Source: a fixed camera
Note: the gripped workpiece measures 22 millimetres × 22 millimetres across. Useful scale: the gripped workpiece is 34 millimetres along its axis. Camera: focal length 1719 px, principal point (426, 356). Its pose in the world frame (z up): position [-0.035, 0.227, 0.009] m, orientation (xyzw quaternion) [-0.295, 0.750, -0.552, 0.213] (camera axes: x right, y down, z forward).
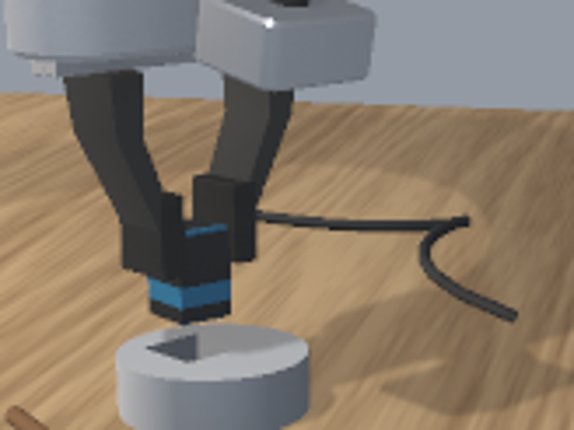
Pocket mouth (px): (193, 347)
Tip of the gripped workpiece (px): (190, 315)
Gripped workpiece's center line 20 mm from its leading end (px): (188, 263)
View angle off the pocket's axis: 73 degrees
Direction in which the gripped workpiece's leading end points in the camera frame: [-0.01, 0.96, 0.29]
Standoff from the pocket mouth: 11 mm
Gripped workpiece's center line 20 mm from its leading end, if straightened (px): (188, 263)
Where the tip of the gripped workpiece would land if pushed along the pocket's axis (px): (191, 343)
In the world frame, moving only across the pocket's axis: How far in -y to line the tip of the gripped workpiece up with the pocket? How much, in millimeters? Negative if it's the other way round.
-3
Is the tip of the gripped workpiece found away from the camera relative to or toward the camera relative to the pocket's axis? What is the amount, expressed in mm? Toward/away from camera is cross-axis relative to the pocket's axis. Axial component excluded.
Can't tell exactly from this view: somewhere between 1 mm away and 20 mm away. A closer look or another angle would help.
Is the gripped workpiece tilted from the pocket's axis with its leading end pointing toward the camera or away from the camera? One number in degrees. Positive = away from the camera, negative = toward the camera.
0
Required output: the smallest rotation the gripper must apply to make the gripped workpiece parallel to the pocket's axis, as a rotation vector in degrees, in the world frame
[0, 0, 0]
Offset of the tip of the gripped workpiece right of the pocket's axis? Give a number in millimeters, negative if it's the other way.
-1
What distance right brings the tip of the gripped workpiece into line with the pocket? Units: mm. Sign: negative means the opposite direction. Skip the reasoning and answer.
1
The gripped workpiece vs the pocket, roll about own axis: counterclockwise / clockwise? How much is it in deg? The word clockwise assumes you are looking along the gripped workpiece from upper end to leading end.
Can't tell exactly from this view: probably between 29 degrees clockwise and 1 degree clockwise. I'd look again from closer, or from another side.
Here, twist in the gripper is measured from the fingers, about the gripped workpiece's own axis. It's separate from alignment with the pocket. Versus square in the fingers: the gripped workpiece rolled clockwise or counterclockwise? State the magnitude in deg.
Hard to tell from this view: somewhere between 23 degrees clockwise and 5 degrees counterclockwise. I'd look again from closer, or from another side.
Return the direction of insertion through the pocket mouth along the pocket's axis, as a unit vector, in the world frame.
[0.00, 0.00, -1.00]
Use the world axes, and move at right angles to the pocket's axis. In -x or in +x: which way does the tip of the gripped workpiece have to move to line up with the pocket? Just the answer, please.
-x
